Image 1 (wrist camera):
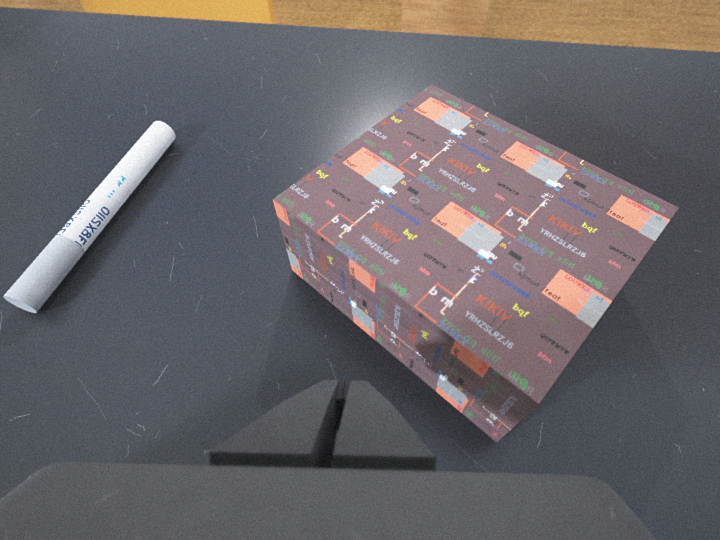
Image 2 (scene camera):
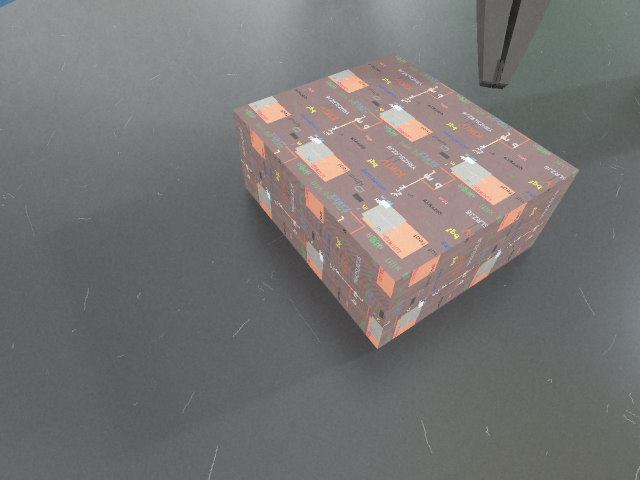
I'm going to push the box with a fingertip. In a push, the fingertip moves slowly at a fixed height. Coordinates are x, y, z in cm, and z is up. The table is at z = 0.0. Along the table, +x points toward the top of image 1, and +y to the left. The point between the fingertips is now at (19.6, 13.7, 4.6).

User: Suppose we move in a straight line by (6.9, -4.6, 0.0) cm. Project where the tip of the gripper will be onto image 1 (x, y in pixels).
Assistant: (453, 240)

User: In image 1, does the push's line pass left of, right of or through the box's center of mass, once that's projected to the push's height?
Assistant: Through it

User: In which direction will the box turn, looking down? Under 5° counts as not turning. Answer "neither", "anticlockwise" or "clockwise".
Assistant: neither

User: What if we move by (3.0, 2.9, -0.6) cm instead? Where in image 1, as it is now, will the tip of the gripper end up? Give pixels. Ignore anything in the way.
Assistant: (276, 328)

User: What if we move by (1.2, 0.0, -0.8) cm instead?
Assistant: (346, 371)

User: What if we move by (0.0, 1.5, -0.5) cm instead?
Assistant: (304, 400)

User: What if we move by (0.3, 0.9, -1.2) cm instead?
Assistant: (322, 397)

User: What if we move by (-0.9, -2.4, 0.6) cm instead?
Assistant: (416, 416)

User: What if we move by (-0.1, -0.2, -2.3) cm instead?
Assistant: (353, 415)

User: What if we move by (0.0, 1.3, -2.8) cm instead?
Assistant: (317, 417)
